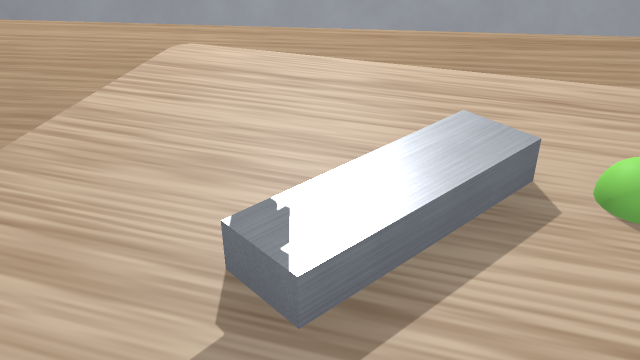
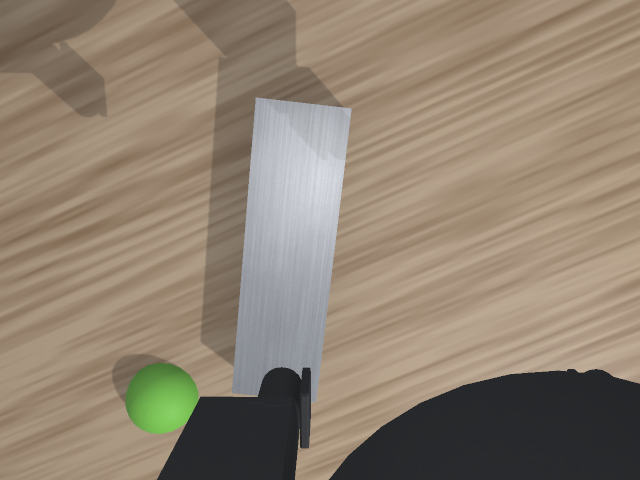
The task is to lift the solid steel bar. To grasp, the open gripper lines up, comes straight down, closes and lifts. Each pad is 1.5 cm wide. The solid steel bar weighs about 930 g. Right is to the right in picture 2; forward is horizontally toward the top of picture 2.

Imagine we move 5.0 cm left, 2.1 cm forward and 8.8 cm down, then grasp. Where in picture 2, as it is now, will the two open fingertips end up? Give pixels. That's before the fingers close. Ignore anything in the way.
(212, 254) and (362, 254)

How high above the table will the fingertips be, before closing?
1.0 cm

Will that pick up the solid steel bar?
Yes

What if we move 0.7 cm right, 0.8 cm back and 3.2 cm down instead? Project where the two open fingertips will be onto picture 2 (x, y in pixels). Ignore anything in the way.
(333, 365) and (533, 367)

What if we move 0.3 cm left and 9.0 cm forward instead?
(295, 61) and (586, 61)

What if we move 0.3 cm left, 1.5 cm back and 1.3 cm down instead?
(303, 413) and (528, 415)

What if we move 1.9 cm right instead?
(377, 392) and (631, 394)

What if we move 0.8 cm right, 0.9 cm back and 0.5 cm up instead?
(340, 431) and (600, 433)

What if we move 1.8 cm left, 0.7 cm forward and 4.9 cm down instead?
(269, 309) and (452, 310)

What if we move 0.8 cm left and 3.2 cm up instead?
(270, 472) and (608, 475)
